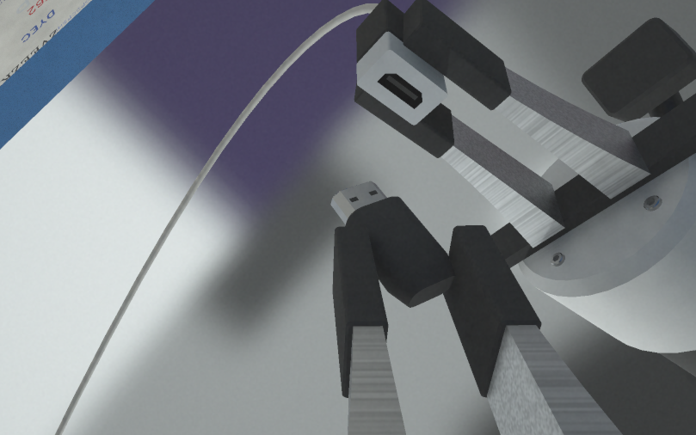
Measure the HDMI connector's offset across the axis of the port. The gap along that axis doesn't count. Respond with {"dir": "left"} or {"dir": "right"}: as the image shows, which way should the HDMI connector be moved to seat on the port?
{"dir": "right"}

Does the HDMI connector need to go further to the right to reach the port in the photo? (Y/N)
Y

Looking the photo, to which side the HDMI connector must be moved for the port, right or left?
Right

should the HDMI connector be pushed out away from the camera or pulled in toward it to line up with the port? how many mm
pulled in toward the camera, 12.2 mm

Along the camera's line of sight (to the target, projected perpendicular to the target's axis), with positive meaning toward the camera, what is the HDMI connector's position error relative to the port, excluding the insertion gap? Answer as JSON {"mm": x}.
{"mm": -12.2}

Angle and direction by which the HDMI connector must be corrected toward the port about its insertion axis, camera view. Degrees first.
30° clockwise

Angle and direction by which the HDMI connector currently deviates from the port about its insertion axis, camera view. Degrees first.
30° counterclockwise

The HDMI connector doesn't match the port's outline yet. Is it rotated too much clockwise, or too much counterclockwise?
It's rotated too much counterclockwise.

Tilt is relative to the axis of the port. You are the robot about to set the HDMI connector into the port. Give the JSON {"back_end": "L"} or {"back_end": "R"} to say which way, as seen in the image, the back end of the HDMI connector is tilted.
{"back_end": "R"}

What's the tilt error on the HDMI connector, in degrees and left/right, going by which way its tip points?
31° left

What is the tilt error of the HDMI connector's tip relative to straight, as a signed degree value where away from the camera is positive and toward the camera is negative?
-12°
